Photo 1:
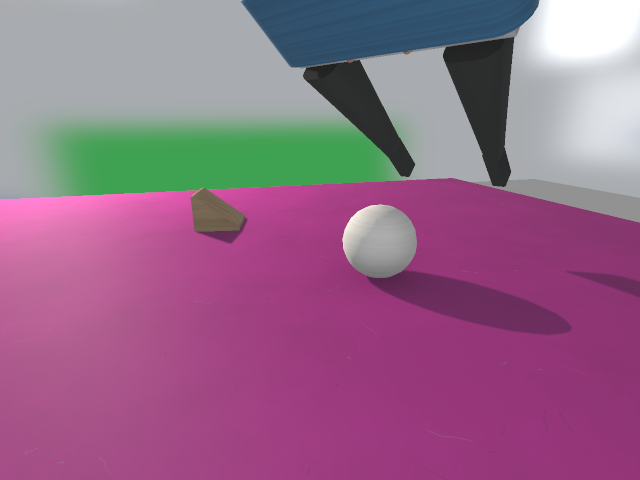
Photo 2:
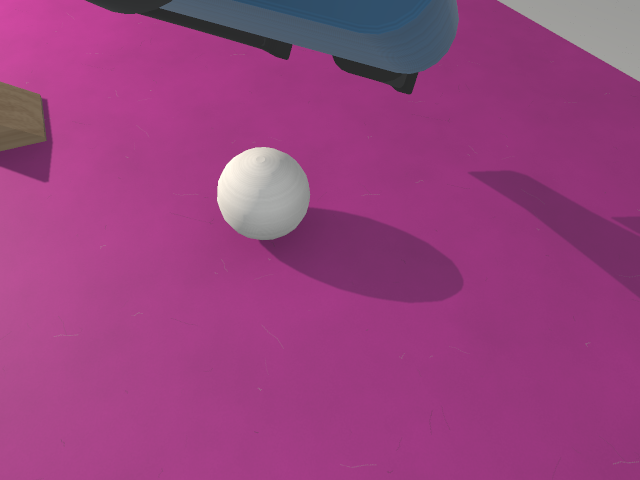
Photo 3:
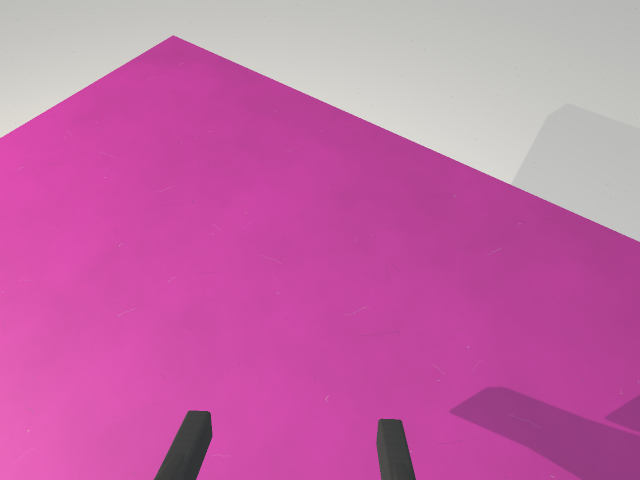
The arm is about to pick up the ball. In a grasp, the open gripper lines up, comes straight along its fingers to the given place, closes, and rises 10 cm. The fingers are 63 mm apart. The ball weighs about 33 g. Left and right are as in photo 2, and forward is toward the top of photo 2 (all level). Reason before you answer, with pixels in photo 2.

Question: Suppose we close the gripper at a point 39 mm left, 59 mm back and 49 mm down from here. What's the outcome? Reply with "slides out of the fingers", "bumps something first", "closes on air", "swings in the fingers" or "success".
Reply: Open fingertips: (219, 185) and (321, 223)
Their height above the table: 11 mm
Way in: clear.
The fingers overlap it by 35 mm from their tips.
Width at the pads: 46 mm
Once gripped, the pads press on it about 5° from head-on.
Weight: about 33 g
Center of mass: (263, 194)
The pads can hold that.
Answer: success
